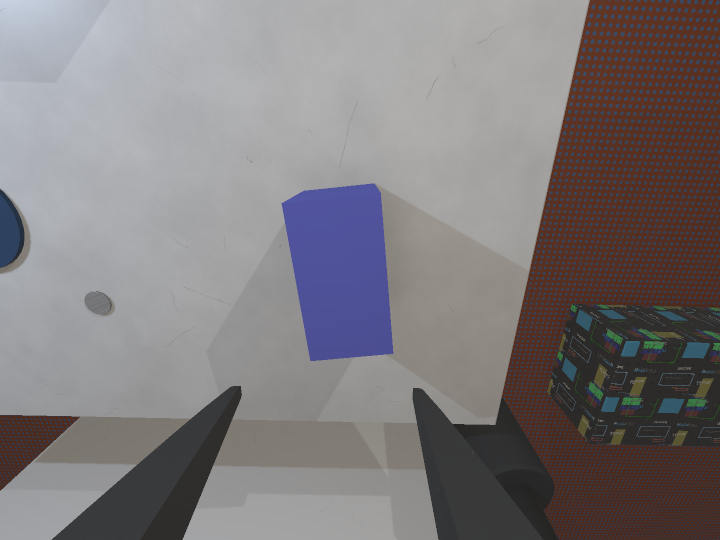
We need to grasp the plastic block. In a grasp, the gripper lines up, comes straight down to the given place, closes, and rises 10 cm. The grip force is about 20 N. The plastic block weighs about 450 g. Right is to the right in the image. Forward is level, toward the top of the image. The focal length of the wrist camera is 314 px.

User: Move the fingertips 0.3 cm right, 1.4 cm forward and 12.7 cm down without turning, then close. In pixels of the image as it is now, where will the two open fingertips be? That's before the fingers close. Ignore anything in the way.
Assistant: (300, 259) and (390, 261)

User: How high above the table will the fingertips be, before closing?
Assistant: 3.6 cm

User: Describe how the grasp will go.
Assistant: It's held firmly, and lifts cleanly.

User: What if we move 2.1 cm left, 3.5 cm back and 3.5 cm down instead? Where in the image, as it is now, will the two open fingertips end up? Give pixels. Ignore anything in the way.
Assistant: (232, 398) and (358, 400)

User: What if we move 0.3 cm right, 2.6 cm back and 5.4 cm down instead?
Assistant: (284, 362) and (400, 363)

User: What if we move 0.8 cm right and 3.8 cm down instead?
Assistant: (283, 338) and (416, 340)

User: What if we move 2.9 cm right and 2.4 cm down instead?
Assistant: (321, 354) and (465, 356)
